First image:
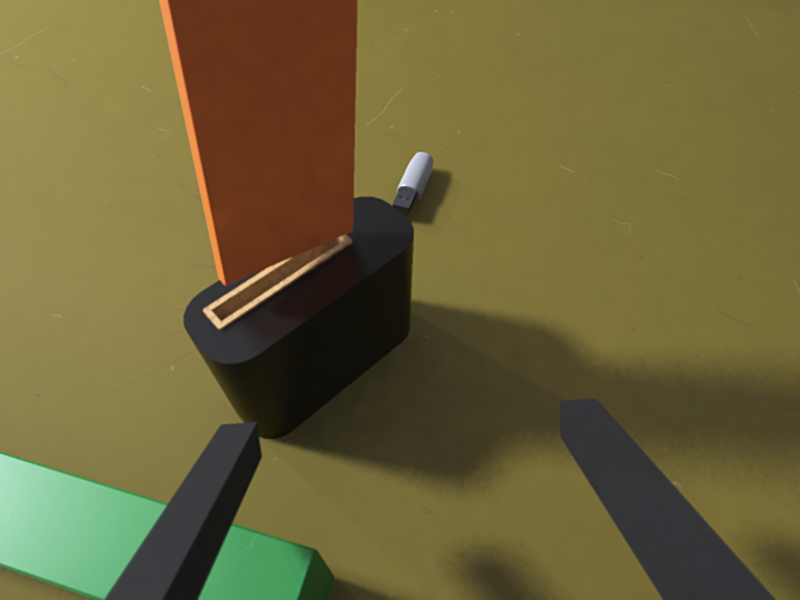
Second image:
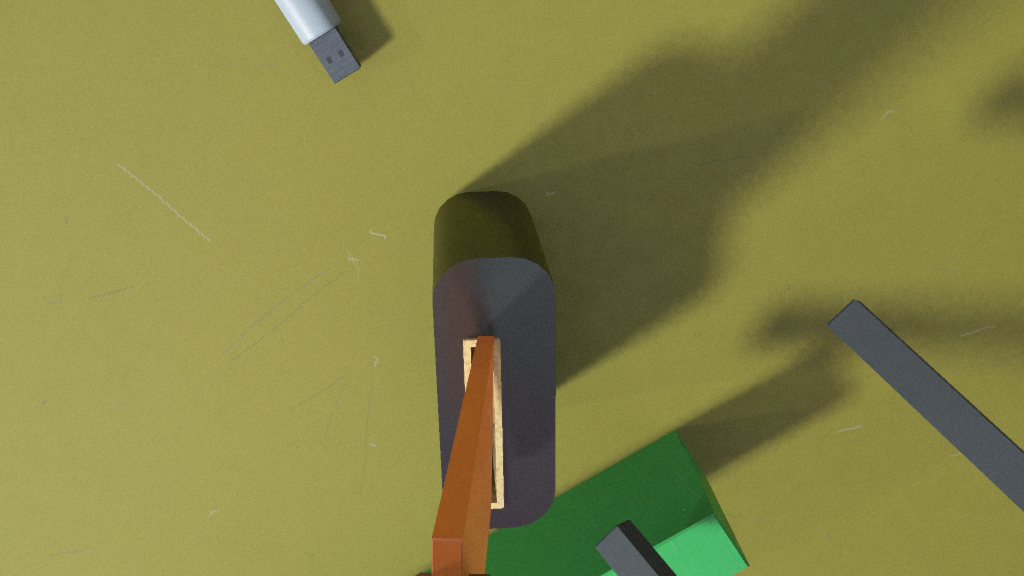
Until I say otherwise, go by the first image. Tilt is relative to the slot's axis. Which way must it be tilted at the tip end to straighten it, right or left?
right
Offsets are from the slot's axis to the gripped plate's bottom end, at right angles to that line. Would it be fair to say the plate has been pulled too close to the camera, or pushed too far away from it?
pushed
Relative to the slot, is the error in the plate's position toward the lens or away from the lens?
Away from the lens
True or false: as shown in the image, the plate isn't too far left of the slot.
True
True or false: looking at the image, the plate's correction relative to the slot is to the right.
False
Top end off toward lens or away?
away
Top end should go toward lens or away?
toward
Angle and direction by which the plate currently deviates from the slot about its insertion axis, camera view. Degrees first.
2° clockwise
